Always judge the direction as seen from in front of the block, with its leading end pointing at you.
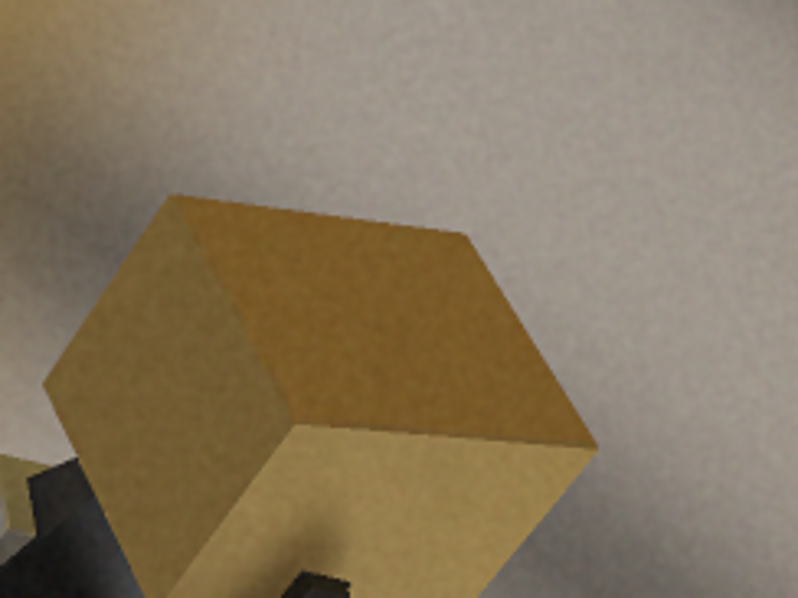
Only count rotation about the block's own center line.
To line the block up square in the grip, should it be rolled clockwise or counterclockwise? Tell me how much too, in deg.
clockwise, 13.4 degrees
